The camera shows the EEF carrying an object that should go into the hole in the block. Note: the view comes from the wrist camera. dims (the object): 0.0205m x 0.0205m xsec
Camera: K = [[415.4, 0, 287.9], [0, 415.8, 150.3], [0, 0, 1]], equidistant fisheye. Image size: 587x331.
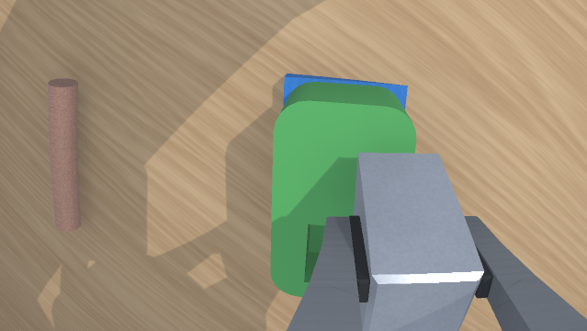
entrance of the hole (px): (341, 257)
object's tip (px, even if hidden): (394, 184)
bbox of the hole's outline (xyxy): [304, 224, 381, 287]
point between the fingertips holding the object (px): (402, 224)
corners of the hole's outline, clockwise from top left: (308, 224), (381, 229), (371, 287), (304, 282)
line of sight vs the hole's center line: 34 degrees
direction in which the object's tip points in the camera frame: [0.08, -0.52, 0.85]
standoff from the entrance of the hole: 4.0 mm
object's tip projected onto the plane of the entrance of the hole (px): (392, 178)
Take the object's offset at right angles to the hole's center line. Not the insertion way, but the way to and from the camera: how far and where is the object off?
23.8 mm too close to the camera
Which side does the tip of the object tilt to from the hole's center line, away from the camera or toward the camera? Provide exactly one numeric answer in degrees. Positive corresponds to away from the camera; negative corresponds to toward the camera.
-12
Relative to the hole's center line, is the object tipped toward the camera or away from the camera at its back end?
away
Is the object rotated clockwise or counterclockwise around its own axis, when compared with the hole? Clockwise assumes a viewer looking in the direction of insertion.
counterclockwise
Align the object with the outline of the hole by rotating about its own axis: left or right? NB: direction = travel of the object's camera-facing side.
right
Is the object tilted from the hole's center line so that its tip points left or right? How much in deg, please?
0 degrees
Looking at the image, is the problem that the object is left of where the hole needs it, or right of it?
It's right of it.
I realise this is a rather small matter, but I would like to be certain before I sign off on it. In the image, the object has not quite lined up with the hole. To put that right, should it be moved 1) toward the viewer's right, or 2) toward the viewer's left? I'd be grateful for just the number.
2
